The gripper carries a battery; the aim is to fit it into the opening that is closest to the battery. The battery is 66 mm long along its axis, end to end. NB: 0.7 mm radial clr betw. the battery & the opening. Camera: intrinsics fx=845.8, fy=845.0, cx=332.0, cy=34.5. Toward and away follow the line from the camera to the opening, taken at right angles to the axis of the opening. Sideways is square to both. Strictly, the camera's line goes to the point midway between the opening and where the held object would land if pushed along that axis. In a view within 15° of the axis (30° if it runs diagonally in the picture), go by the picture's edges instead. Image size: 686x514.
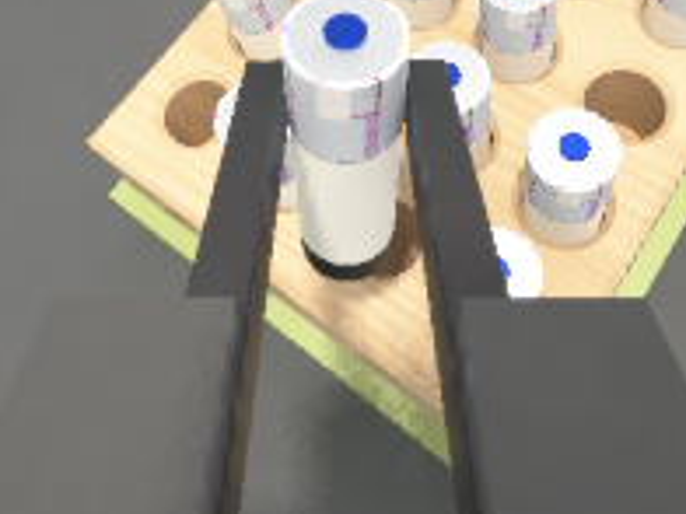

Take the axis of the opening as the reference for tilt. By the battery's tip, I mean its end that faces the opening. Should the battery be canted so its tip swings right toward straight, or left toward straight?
Right

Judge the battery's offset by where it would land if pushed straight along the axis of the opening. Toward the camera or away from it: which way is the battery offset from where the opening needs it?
Toward

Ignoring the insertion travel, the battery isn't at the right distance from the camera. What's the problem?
It's too close to the camera.

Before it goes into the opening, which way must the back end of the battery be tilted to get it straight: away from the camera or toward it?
The back end must be tilted 5° toward the camera.

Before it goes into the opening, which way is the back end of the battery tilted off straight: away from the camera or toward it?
The back end is tilted 5° away from the camera.

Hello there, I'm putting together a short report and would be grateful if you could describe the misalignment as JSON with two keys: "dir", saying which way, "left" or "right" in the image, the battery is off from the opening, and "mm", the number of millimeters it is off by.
{"dir": "left", "mm": 7.4}

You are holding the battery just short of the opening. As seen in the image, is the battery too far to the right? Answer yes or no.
No

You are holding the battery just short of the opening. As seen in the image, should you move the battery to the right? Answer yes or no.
Yes
